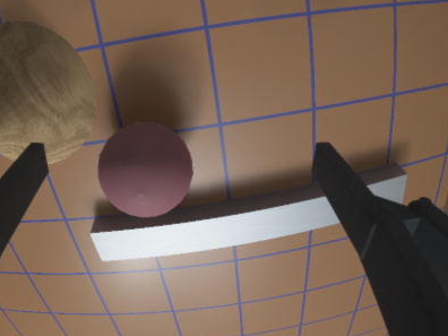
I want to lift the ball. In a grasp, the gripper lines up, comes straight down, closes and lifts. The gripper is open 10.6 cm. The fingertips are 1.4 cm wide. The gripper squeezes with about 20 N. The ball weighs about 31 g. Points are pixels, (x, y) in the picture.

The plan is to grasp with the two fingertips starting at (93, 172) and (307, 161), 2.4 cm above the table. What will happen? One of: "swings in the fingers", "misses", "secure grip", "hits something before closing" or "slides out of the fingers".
secure grip
